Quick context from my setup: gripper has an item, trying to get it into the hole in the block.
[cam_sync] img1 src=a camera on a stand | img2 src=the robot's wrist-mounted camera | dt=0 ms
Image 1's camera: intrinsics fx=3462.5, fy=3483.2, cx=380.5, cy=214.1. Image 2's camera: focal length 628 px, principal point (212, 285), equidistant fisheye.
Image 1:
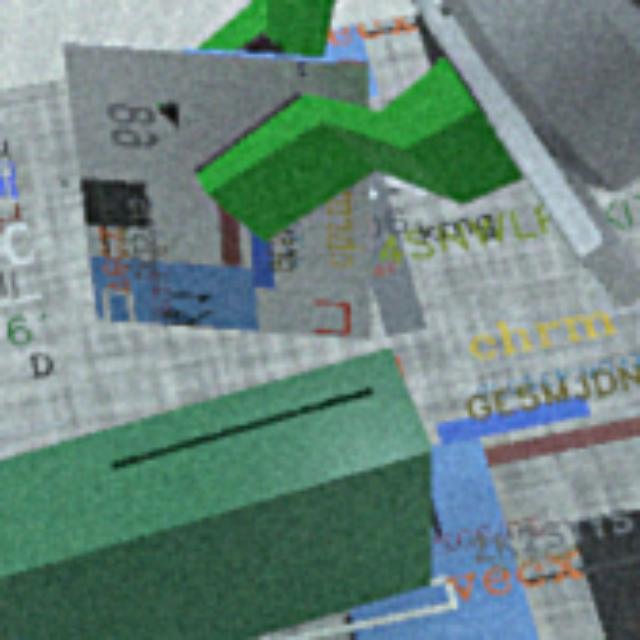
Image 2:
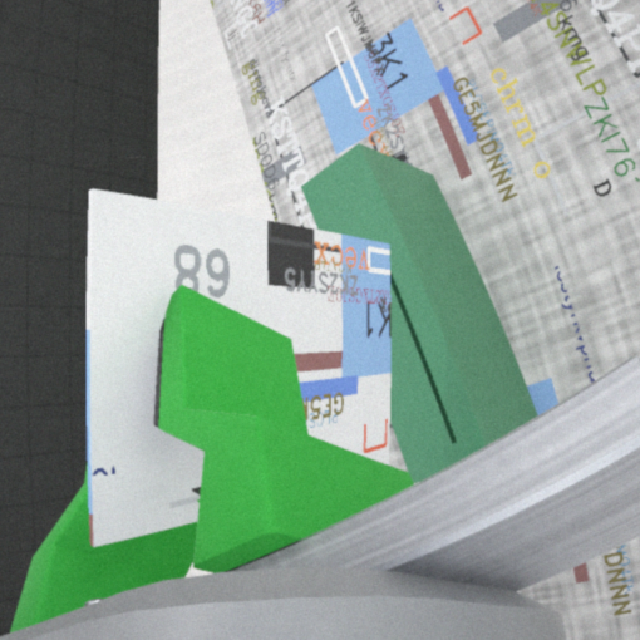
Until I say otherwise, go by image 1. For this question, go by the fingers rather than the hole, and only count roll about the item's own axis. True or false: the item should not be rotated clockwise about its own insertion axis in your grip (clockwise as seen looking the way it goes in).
True

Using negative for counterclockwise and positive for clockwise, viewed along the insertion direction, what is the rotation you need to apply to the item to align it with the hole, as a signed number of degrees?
-24°

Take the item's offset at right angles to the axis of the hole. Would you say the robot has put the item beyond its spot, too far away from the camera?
Yes
